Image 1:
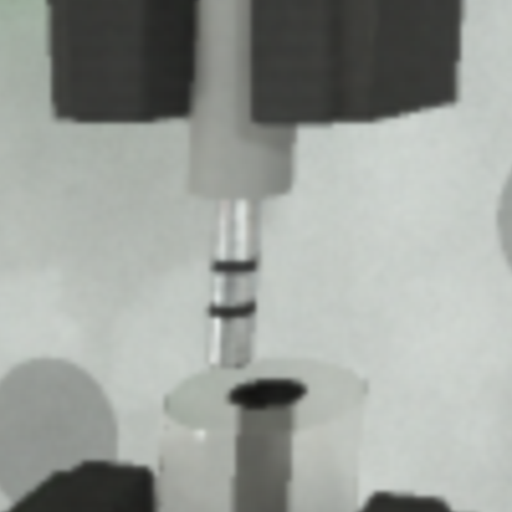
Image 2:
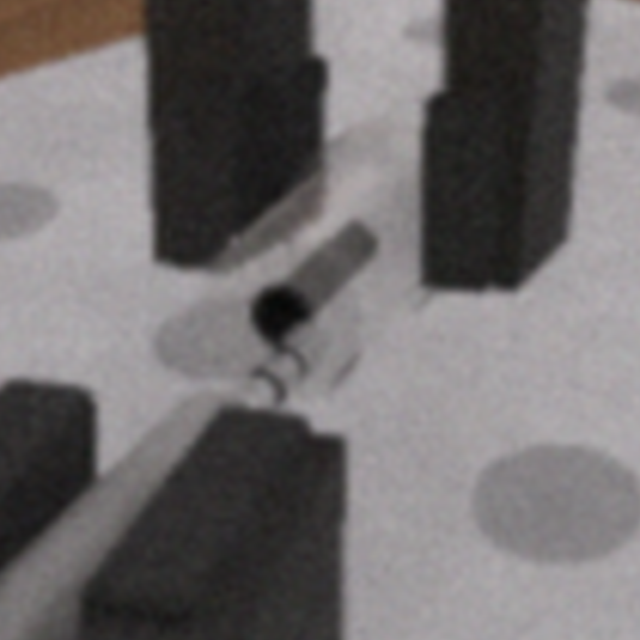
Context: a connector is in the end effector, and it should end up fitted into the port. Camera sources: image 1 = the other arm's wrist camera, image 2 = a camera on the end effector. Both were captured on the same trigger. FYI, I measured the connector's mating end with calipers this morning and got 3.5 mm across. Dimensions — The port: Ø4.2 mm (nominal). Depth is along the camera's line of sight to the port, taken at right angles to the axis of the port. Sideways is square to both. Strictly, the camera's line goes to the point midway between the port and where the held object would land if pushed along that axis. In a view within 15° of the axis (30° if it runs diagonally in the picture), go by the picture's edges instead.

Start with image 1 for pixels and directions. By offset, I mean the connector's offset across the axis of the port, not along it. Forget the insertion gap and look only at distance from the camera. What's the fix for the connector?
Move it toward the camera.
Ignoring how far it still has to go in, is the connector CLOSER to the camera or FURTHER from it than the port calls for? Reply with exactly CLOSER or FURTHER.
FURTHER
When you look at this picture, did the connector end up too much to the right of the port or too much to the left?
left
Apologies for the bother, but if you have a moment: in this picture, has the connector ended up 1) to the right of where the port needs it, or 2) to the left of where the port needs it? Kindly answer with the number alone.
2
